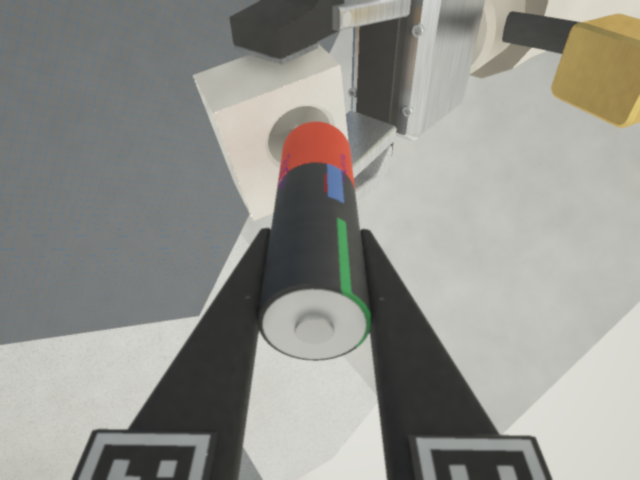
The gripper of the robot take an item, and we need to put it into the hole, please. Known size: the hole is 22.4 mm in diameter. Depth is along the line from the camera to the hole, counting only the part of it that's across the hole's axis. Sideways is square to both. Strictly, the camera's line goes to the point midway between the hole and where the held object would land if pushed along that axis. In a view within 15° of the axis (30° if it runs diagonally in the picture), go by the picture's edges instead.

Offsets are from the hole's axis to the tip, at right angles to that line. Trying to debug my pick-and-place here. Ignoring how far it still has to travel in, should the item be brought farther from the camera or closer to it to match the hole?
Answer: Farther
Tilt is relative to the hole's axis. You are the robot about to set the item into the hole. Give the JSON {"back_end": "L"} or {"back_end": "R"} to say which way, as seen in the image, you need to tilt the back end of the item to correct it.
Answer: {"back_end": "R"}
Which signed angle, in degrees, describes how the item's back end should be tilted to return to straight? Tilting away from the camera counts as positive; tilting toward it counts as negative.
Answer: +21°
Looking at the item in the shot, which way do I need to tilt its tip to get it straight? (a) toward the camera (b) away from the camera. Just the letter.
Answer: a
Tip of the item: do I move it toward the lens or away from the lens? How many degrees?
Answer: Toward the lens, 21°
